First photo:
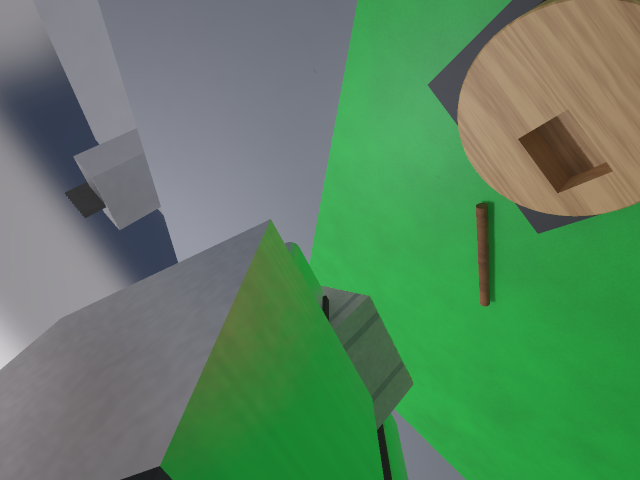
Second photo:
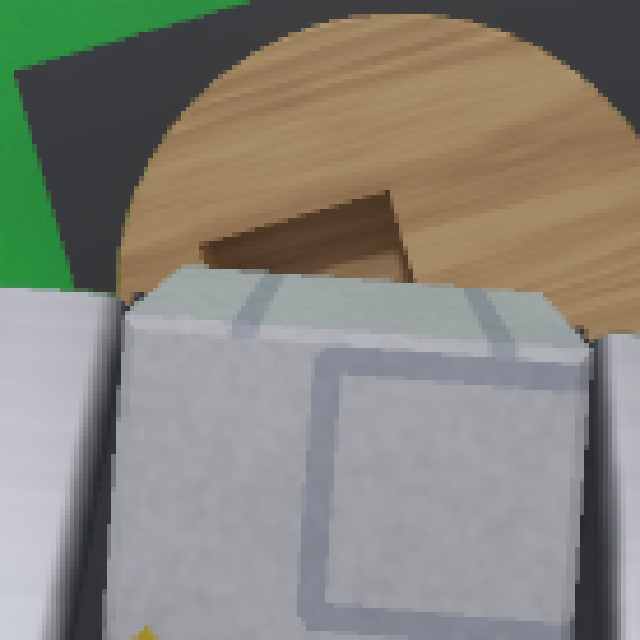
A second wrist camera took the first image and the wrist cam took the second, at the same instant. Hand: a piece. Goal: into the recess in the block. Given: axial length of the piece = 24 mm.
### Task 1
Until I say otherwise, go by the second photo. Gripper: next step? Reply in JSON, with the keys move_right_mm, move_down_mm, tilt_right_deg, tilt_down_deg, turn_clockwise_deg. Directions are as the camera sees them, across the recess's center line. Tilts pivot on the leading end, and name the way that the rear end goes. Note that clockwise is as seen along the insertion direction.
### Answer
{"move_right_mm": -5.2, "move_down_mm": 2.6, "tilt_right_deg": 0, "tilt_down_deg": 0, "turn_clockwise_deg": -20}
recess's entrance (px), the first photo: (562, 154)
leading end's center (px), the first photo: (365, 330)
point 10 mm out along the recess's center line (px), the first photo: (548, 169)
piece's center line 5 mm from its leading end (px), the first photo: (348, 348)
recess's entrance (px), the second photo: (313, 288)
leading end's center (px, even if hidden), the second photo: (351, 409)
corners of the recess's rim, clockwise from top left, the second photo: (198, 244), (388, 190), (430, 333), (239, 386)
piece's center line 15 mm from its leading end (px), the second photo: (347, 462)
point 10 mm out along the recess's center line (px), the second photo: (310, 299)
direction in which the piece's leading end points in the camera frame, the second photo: [0.07, 0.00, 1.00]
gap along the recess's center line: 86.8 mm
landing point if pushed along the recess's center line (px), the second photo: (361, 265)
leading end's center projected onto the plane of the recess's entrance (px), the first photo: (548, 140)
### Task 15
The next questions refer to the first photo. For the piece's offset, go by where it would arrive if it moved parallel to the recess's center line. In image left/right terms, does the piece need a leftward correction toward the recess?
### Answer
No
